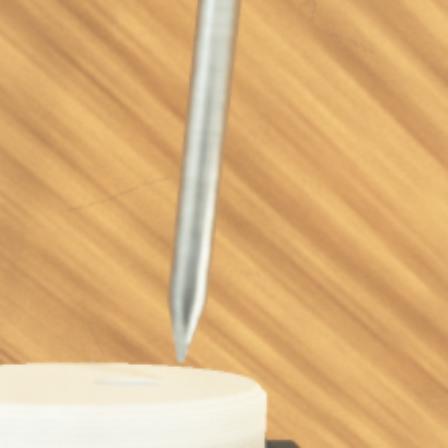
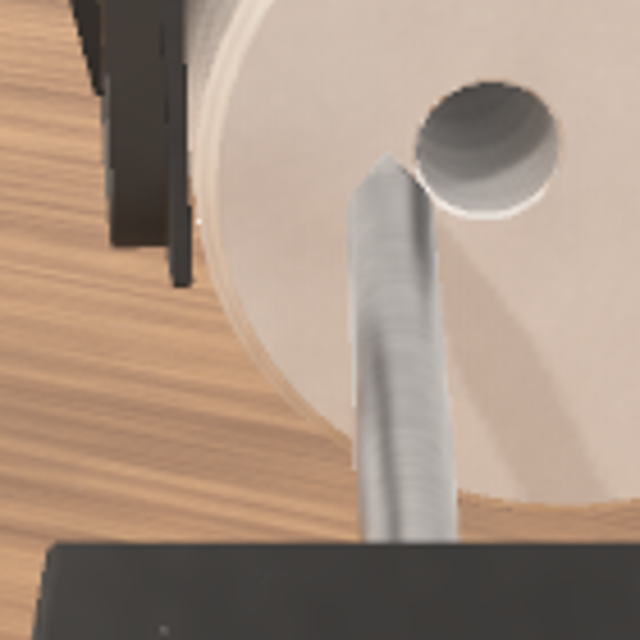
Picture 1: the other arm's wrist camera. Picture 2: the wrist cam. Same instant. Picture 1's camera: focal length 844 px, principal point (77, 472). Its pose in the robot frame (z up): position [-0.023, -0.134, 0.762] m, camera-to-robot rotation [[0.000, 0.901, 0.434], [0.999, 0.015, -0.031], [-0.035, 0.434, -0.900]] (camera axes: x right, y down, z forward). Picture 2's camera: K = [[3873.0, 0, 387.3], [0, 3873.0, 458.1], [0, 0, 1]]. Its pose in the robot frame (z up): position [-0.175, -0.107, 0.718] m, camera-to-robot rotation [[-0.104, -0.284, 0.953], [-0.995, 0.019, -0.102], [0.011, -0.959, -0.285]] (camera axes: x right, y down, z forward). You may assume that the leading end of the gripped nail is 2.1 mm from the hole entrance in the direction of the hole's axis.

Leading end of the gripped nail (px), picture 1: (180, 361)
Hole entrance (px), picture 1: (128, 381)
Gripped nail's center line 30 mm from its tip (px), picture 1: (215, 38)
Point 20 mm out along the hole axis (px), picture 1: (131, 175)
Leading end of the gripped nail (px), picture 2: (387, 158)
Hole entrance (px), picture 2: (488, 150)
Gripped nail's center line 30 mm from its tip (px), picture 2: (405, 472)
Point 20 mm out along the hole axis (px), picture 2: (547, 344)
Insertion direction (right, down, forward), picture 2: [-0.11, -0.49, 0.87]
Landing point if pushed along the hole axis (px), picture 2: (382, 140)
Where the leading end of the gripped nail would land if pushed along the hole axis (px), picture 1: (179, 382)

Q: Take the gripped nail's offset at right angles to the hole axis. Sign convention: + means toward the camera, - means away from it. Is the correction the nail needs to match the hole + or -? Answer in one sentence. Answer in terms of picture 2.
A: The correction is -.

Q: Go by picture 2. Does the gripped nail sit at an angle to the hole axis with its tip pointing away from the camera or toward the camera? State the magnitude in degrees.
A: Away, 1°

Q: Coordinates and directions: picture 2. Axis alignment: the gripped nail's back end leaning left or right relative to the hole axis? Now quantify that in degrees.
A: Left, 4°
